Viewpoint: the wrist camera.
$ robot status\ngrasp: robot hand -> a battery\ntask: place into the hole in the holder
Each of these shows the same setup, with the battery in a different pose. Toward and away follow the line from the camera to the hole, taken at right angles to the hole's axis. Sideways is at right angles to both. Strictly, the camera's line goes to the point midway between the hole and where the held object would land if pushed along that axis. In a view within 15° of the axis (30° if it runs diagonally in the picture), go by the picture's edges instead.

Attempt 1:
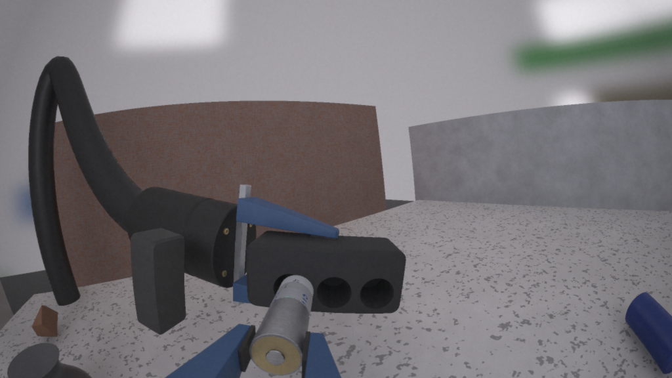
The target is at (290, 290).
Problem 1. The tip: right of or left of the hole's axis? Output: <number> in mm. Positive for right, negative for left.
4

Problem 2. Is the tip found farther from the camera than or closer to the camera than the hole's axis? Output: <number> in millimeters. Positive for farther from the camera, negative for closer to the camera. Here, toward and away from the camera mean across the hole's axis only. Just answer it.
-2

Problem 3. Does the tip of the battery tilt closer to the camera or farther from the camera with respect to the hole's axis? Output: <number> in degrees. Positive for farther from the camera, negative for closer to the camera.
2.1

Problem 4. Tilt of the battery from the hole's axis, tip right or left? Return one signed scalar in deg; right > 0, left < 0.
0.7

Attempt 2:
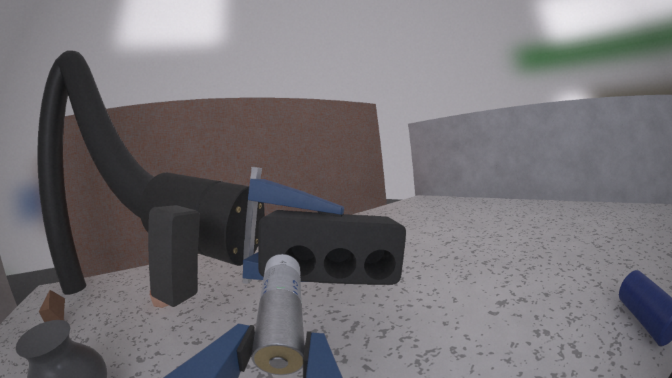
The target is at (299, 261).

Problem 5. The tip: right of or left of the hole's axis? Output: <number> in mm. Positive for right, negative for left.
-8

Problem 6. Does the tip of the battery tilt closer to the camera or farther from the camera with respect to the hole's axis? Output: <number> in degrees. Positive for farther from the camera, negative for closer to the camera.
-8.5

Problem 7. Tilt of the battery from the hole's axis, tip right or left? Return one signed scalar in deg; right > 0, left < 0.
-11.7

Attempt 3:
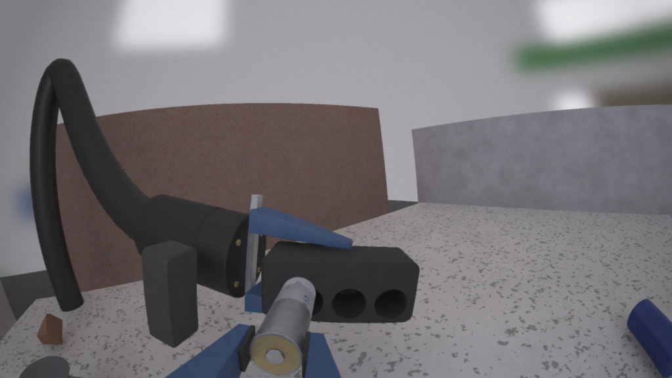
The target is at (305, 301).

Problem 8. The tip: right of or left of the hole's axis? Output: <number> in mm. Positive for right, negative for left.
-6

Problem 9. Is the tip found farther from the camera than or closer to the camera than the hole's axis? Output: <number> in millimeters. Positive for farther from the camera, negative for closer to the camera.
-6

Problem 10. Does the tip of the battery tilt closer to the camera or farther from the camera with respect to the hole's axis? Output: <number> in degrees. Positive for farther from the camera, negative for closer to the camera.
3.1

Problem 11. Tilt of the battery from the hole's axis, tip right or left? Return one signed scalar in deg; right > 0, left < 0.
2.0

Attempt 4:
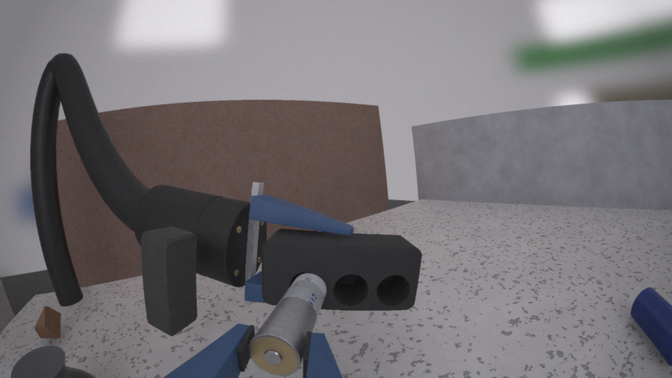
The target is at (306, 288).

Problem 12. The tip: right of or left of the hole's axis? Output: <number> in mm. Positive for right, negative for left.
2

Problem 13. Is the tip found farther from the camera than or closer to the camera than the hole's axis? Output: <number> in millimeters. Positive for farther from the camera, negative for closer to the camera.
-1

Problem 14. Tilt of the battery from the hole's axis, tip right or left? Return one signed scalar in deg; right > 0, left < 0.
7.4

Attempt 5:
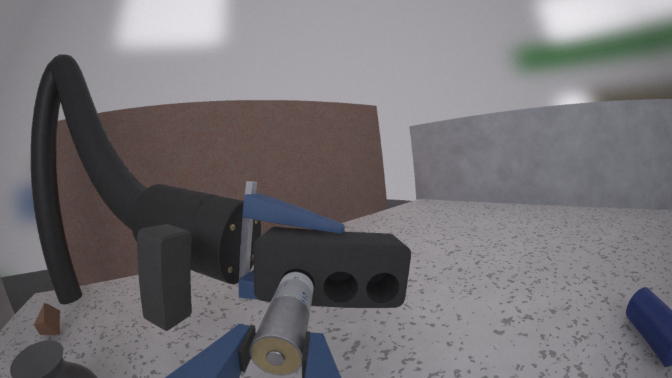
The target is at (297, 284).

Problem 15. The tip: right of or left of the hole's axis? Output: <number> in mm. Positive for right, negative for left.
0

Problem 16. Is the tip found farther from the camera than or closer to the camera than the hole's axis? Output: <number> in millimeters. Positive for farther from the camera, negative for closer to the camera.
0

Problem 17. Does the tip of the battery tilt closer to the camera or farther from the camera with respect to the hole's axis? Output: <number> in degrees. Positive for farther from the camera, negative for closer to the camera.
0.0

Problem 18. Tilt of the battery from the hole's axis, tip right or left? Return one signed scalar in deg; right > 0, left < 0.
0.0

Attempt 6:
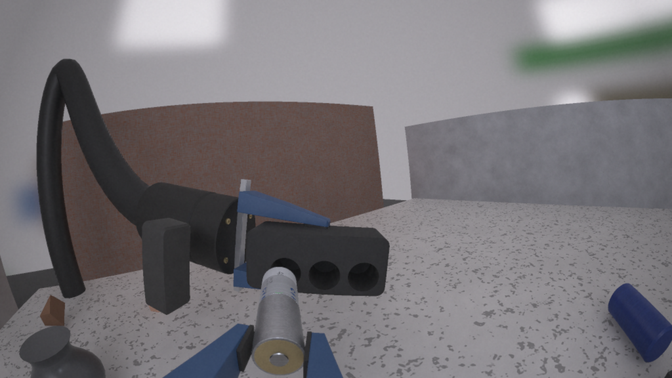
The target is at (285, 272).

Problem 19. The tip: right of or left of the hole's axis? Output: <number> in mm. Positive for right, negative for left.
-1

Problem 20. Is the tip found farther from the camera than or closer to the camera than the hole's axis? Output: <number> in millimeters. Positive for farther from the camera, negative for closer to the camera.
-2

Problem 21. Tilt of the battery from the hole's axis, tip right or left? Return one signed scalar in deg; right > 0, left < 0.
-10.2

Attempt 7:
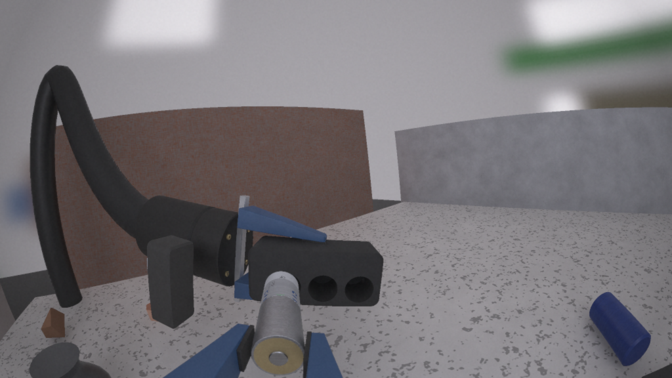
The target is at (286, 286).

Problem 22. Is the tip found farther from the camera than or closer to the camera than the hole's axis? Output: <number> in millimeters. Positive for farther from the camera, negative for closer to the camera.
-13

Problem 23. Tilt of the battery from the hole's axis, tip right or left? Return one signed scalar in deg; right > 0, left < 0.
-5.7

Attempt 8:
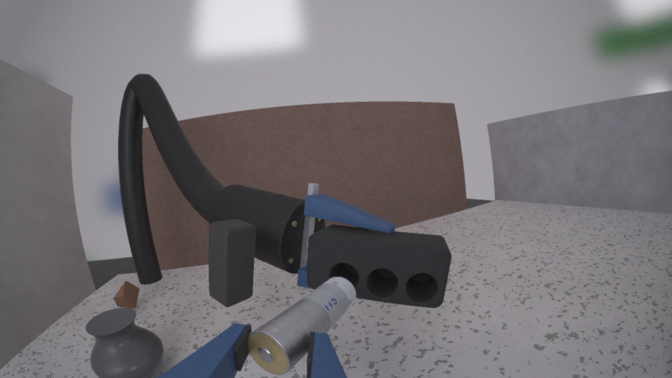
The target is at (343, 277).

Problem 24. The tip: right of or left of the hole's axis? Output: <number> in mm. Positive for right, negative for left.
6

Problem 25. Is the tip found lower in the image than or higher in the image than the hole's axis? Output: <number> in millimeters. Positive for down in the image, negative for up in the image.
-2

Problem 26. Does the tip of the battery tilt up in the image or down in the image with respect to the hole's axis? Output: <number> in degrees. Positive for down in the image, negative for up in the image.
1.2

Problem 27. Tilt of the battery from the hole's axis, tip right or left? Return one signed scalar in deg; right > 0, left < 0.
6.1
